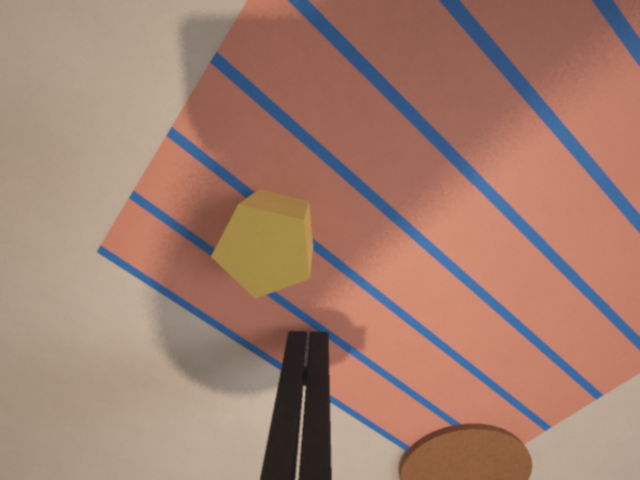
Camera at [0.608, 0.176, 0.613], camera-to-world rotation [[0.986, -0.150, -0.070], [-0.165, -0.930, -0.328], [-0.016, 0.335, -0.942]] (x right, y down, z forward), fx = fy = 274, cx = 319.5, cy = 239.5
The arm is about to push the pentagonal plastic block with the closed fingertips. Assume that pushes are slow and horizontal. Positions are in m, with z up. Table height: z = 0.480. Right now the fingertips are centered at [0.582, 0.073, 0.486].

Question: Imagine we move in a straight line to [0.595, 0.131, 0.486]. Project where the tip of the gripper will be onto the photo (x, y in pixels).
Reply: [312, 241]

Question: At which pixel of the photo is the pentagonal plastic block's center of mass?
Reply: [271, 238]

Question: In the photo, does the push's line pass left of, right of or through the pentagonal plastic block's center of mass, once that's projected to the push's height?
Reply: Right of it

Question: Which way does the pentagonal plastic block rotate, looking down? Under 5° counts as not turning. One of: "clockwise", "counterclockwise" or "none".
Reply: counterclockwise

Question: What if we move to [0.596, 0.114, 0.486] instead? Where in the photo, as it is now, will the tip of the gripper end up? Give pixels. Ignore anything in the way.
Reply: [321, 272]

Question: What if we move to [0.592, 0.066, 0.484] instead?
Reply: [326, 345]

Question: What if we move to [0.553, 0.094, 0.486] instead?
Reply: [248, 315]
